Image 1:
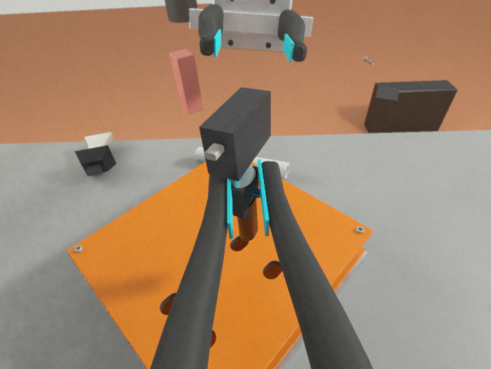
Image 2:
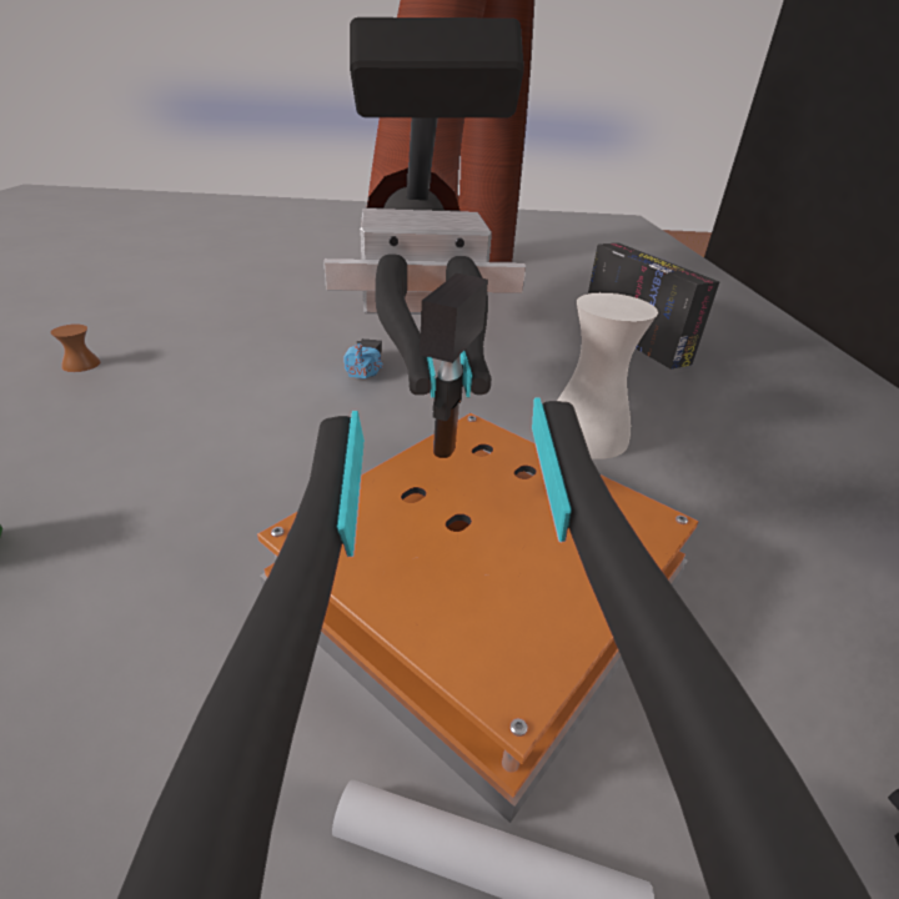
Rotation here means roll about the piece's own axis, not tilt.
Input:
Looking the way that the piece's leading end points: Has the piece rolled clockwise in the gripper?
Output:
Yes
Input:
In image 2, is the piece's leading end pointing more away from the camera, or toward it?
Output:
Away
